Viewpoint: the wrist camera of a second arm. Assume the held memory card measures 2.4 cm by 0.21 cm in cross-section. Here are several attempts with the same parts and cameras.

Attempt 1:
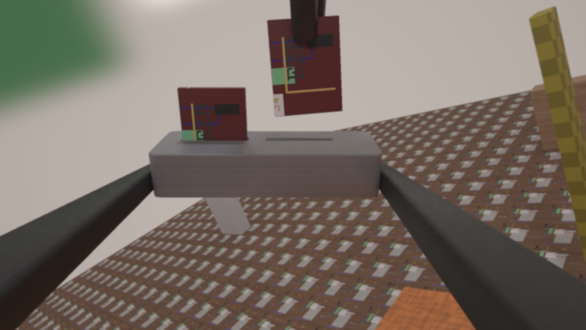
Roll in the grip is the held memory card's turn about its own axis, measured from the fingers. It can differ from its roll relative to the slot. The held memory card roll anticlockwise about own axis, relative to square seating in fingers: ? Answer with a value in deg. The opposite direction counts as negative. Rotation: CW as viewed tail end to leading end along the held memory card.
23
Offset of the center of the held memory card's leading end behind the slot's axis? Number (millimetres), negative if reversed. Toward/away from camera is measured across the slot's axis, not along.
-4.2
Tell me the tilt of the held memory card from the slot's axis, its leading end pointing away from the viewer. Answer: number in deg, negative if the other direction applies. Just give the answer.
-5
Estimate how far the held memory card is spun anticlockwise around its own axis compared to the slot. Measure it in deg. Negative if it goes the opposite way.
6
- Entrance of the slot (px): [299, 139]

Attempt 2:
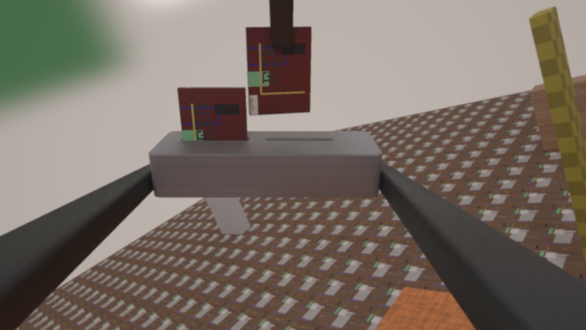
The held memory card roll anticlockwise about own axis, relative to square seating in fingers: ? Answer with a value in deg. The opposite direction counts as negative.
13
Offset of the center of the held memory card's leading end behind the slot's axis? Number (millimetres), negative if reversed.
10.0
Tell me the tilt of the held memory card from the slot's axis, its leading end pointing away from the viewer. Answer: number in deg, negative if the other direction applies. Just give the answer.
0
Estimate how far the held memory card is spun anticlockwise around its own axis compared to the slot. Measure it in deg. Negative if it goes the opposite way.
13
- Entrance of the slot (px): [299, 139]

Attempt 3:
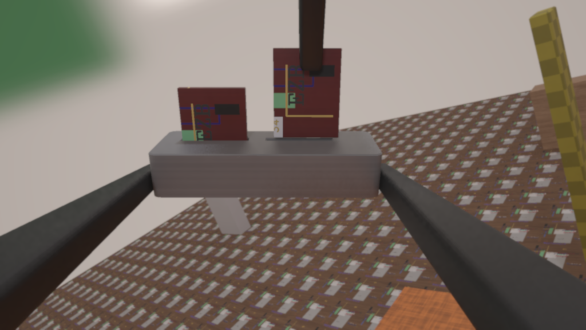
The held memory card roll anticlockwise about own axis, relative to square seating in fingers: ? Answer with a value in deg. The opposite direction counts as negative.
0
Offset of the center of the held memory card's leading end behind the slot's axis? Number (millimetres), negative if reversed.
0.7
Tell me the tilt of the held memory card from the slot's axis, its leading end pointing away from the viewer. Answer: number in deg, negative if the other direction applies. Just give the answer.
-4
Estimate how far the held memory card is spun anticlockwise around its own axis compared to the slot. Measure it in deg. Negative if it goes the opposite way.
0
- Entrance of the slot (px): [299, 139]
